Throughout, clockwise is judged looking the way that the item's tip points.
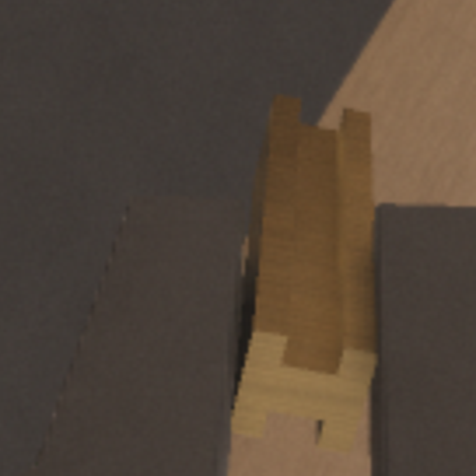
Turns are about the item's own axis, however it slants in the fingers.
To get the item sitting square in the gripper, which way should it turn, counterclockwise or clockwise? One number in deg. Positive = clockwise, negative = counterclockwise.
-10.7
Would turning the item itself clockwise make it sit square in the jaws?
No
